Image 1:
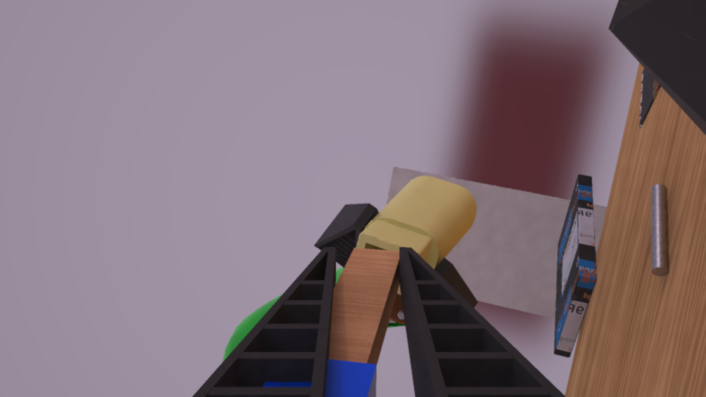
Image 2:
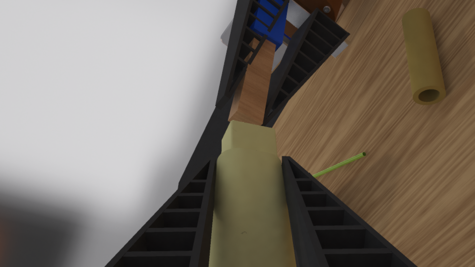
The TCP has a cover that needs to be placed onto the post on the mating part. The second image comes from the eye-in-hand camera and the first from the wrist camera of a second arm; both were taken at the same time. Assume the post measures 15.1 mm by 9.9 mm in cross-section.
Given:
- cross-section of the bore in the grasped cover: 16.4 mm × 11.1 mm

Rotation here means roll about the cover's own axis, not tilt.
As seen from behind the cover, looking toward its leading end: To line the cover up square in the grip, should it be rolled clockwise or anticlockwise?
anticlockwise
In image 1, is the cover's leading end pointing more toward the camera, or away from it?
toward
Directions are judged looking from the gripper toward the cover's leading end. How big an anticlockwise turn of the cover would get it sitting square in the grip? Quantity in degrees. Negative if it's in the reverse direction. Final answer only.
18
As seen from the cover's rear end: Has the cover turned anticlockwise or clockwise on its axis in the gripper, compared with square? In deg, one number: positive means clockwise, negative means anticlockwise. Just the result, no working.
18
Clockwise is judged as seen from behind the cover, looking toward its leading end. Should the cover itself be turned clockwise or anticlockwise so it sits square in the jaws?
anticlockwise
